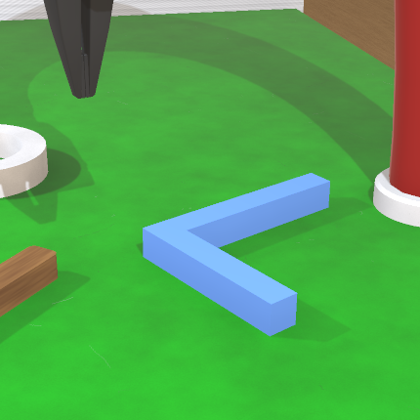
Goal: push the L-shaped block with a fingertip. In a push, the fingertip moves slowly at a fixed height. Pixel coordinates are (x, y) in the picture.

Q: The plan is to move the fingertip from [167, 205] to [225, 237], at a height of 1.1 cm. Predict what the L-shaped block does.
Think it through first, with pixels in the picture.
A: In the picture, it goes mostly right.
The center of mass is at [236, 240].
The push's line passes through the center of mass.
Pushing right, through the center of mass, slides it with almost no turn.
Answer: It slides along with almost no turn.
